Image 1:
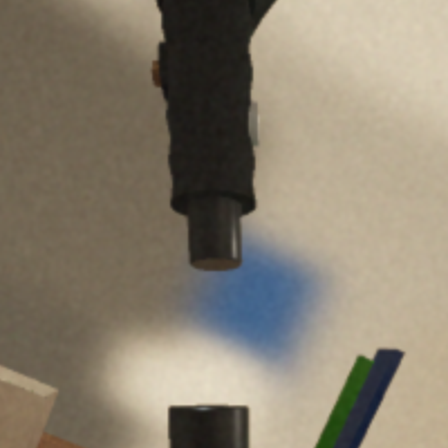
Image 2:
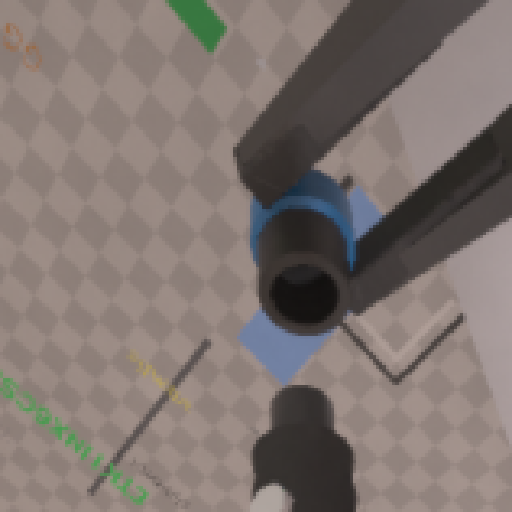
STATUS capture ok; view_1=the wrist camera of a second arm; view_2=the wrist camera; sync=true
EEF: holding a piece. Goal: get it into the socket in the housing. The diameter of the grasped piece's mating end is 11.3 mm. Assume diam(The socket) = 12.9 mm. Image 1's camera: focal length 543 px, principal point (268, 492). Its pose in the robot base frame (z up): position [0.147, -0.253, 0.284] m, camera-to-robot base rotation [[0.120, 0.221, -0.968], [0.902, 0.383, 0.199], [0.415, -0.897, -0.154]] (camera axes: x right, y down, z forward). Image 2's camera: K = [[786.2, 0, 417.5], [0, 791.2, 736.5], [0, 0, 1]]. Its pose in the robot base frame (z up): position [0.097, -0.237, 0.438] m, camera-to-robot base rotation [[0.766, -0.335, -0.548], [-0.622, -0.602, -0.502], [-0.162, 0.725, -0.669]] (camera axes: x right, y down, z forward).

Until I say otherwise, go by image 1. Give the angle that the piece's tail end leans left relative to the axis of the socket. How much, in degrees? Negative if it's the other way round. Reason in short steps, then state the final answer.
Leading end at (216, 265)
30 mm back along its center line: (210, 109)
If it were straight, that would be at (213, 107)
The difference has a component of 3.1 px left
At about 4.98 px/mm, that's 3.1 / 4.98 = 0.6 mm
Its tail end leans asin(0.6 / 30) = 1° that way, so its leading end points right
Final answer: 1
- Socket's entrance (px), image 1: (208, 406)
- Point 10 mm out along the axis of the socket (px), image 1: (207, 359)
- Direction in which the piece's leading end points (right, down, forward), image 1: [0.02, 0.99, 0.17]
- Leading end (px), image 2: (301, 407)
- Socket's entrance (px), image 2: (305, 298)
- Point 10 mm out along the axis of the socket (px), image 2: (307, 335)
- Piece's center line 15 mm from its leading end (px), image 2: (304, 476)
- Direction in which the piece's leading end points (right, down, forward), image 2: [-0.08, -0.93, 0.35]
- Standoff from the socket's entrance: 29.5 mm
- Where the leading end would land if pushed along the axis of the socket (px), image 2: (297, 290)
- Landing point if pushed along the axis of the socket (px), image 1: (218, 406)
